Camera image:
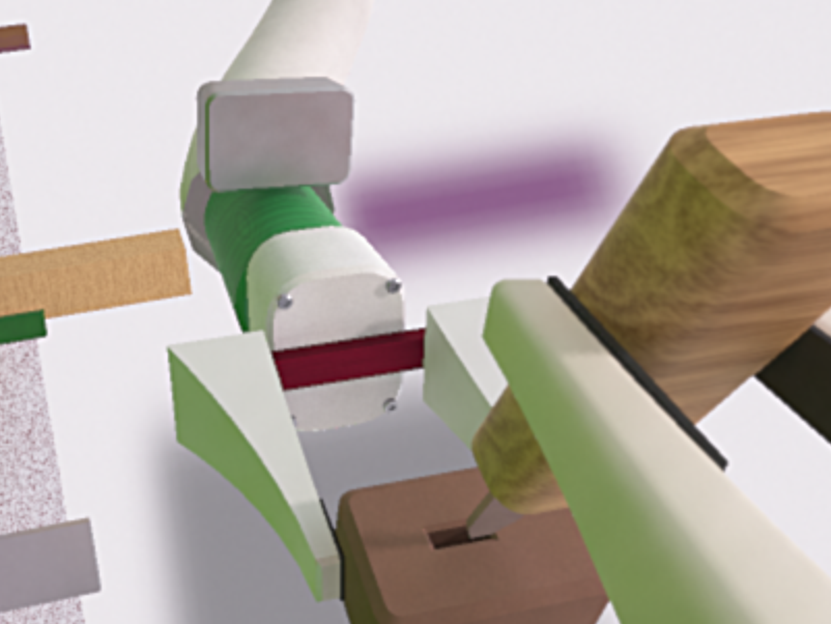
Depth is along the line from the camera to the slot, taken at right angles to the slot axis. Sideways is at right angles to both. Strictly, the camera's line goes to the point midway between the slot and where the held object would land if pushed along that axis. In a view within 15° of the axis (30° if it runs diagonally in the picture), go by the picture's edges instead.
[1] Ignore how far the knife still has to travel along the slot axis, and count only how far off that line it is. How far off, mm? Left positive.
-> -3.2 mm
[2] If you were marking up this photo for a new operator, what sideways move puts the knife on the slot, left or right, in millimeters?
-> Left, 3.2 mm
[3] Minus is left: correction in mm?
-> -3.2 mm
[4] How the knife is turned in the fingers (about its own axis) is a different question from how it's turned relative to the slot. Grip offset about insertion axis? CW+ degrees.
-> -9°
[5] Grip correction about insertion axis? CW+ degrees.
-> +9°
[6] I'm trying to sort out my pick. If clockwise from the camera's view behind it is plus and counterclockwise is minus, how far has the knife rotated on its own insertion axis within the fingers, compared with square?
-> -9°
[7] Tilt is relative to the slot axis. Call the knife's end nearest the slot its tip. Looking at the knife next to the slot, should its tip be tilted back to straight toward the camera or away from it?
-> Its tip should be tilted back toward the camera.
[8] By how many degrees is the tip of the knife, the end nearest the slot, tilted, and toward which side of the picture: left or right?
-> 8° to the left
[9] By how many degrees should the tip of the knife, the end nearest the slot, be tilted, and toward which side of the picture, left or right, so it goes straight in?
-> 8° to the right
